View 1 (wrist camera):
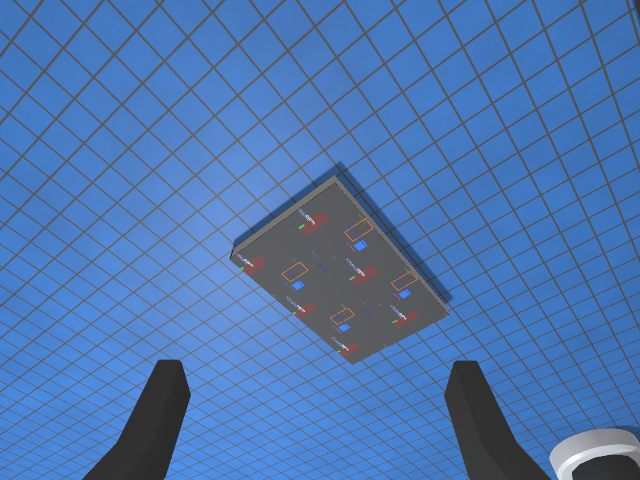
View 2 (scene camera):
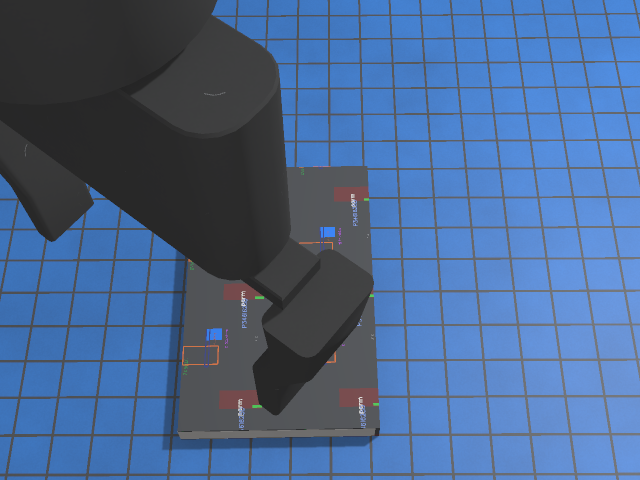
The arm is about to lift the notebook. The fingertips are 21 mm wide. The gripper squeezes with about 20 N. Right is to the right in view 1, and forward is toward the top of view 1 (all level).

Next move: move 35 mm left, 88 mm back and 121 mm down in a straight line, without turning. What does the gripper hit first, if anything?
Nothing
